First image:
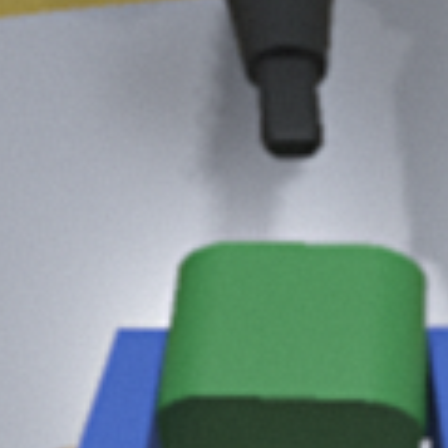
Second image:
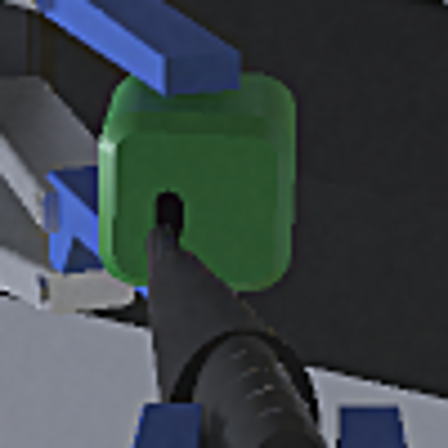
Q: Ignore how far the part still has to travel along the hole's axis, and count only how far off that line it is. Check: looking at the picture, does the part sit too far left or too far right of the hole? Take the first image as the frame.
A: Too far left
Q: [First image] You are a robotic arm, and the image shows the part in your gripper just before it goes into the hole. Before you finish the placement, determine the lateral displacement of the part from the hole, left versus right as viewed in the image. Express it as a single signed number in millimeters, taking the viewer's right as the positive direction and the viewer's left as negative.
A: -4.0 mm
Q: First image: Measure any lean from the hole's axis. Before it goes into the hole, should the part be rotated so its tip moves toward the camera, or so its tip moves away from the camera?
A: It should be rotated so its tip moves away from the camera.
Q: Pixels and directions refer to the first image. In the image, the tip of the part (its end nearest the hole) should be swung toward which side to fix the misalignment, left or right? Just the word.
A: left
